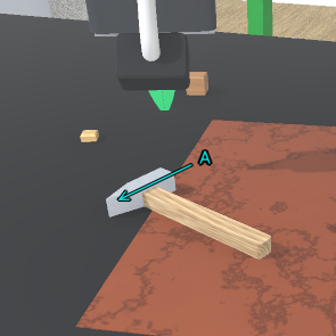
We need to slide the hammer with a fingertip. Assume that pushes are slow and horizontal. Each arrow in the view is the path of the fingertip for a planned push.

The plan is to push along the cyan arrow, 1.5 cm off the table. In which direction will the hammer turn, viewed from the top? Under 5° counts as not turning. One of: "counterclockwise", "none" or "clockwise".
counterclockwise
